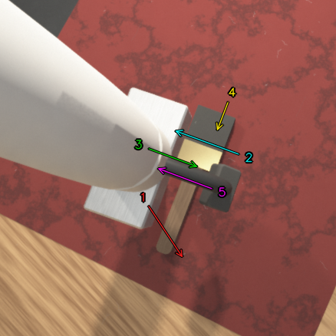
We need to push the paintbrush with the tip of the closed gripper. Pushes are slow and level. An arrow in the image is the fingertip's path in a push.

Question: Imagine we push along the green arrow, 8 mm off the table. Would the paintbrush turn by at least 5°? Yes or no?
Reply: No
